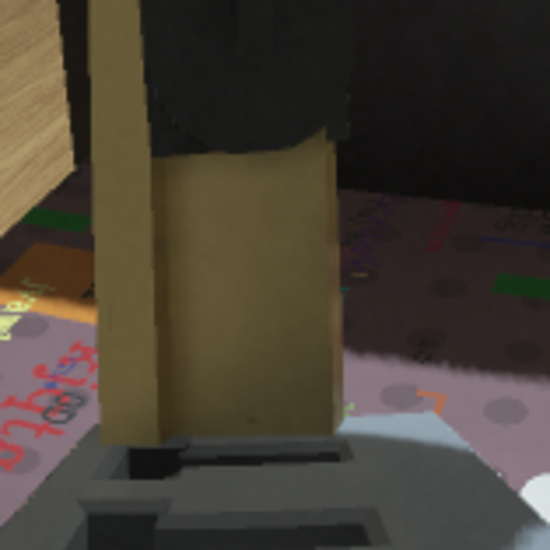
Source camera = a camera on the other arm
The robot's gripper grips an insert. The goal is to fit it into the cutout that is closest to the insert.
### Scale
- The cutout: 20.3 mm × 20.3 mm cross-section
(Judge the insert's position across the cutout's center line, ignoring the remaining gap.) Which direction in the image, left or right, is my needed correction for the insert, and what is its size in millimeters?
Left, 0.6 mm
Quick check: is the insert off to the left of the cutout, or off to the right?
It's off to the right.
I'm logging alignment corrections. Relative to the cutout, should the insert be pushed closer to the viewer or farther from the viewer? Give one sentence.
It should be pushed closer to the viewer.
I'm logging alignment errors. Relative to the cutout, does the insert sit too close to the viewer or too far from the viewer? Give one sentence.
It sits too far from the viewer.
